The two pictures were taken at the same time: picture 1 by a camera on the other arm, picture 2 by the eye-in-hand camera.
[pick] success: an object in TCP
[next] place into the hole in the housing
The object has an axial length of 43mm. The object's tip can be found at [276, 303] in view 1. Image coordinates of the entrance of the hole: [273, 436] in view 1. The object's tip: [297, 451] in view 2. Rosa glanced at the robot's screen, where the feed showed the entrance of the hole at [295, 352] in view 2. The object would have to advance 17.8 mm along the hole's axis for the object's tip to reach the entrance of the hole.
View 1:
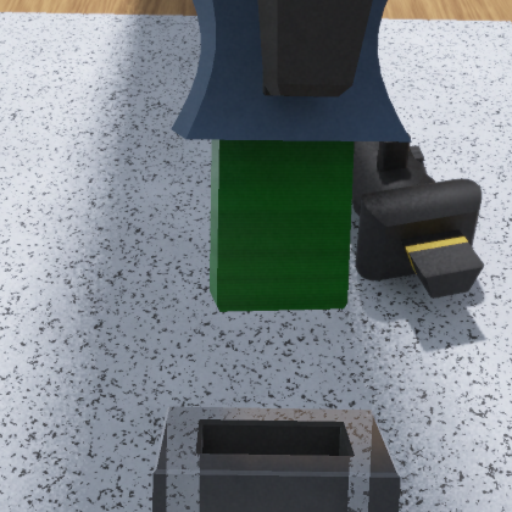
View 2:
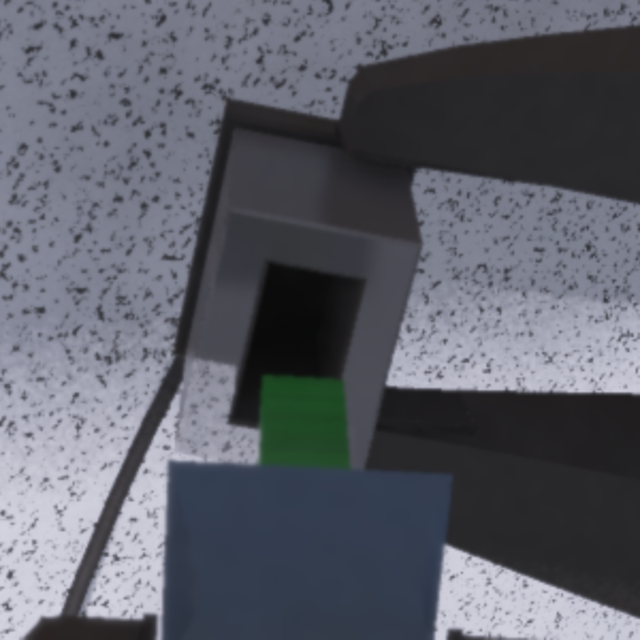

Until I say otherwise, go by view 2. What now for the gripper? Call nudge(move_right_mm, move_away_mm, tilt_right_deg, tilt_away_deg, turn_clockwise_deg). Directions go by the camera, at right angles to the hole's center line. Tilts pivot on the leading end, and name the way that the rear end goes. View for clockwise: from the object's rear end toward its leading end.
nudge(-0.1, 0.0, 0, 0, 9)
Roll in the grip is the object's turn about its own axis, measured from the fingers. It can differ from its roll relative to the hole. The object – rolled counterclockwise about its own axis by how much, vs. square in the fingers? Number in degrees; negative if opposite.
0
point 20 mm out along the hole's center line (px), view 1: [277, 286]
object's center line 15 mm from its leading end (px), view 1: [280, 184]
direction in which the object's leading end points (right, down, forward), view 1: [-0.02, 0.99, 0.15]
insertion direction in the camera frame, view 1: [-0.02, 0.99, 0.15]
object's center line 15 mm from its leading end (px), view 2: [299, 557]
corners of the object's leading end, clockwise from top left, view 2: [264, 375], [341, 379], [329, 525], [255, 521]
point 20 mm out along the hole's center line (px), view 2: [297, 465]
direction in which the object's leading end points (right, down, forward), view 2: [0.00, -0.30, 0.96]
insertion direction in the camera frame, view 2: [0.00, -0.29, 0.96]
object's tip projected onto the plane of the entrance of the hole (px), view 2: [296, 352]
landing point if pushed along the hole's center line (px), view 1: [273, 437]
